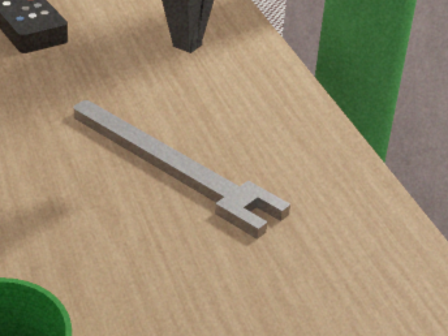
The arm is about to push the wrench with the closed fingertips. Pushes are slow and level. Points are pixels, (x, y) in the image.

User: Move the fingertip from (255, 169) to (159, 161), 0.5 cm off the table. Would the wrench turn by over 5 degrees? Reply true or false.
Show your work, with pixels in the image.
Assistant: In the image, it goes mostly left.
The center of mass is at (177, 165).
The push's line passes through the center of mass.
Pushing left, through the center of mass, slides it with almost no turn.
Answer: false
